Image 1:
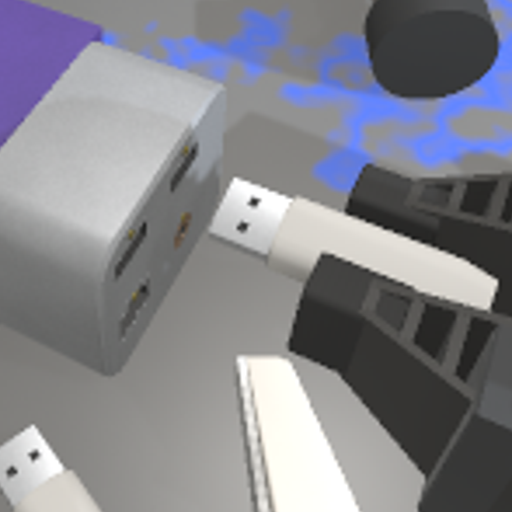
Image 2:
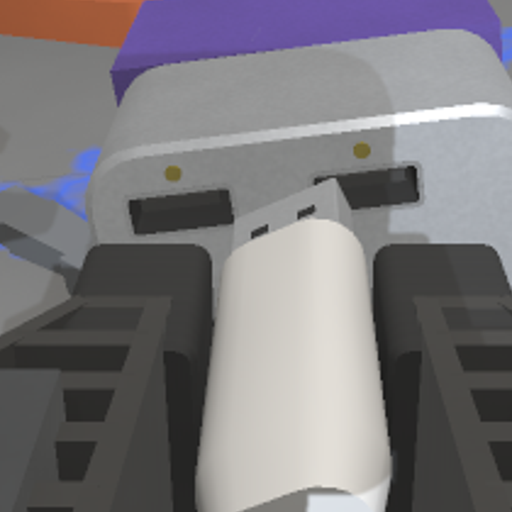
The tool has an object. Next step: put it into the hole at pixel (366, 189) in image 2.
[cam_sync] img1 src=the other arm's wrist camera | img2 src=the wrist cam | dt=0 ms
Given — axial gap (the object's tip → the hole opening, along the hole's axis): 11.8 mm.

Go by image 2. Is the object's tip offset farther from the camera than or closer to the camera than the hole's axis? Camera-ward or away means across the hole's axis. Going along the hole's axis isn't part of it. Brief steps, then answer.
Image 2: tip at (292, 214), hole at (366, 189)
Image 1: tip at (220, 207), hole at (183, 168)
Let g be the gap along the axis, d the offset away from image 2's camera, and s the offset to the right in image 2
s ≈ -8.5 mm
In image 2 it looks 1.5 mm out along the axis: 0.43 g + 0.9 d + 0.07 s = 1.5
In image 1 it looks 9.2 mm out along the axis: 0.96 g + 0.21 d + 0.17 s = 9.2
Solving: g = 11.8 mm, d = -3.3 mm
So: Closer
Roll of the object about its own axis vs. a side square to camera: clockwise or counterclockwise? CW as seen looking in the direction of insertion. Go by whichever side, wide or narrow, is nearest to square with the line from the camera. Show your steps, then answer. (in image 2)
Across its tip, its midline runs from (242, 235) to (343, 193)
Square to the camera, that would run from (236, 214) to (348, 214)
So it's rolled about 25° counterclockwise
So: Counterclockwise
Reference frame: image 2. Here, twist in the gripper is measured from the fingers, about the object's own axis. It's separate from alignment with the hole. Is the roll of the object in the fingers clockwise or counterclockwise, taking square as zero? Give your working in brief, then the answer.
Across its tip, its midline runs from (242, 235) to (343, 193)
Square in the fingers, that would run from (236, 214) to (348, 214)
So it's rolled about 25° counterclockwise
So: Counterclockwise
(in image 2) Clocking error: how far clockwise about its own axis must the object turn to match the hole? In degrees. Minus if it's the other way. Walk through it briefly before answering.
Across its tip, its midline runs from (242, 235) to (343, 193)
Matched to the hole, that would run from (237, 221) to (347, 208)
So it's rolled about 18° counterclockwise
So: 18
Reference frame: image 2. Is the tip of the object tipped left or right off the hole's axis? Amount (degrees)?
0°
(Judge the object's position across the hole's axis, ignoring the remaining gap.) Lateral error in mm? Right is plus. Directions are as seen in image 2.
-8.5 mm
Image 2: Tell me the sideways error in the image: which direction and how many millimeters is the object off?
Left, 8.5 mm
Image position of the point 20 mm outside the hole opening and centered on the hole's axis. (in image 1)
(276, 204)
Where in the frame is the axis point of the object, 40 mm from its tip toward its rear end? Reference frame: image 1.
(433, 292)
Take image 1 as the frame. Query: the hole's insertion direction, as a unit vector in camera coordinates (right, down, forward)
[-0.88, -0.34, 0.34]
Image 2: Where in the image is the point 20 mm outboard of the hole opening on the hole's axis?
(378, 273)
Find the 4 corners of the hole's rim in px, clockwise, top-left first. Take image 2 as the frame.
(312, 177), (416, 165), (419, 201), (317, 214)
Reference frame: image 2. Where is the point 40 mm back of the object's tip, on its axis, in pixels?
(292, 457)
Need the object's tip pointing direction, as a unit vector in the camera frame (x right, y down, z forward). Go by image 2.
[0.00, -0.43, 0.90]
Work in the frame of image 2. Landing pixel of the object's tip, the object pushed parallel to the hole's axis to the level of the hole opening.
(292, 169)
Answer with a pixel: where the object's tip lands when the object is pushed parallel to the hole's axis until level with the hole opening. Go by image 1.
(165, 185)
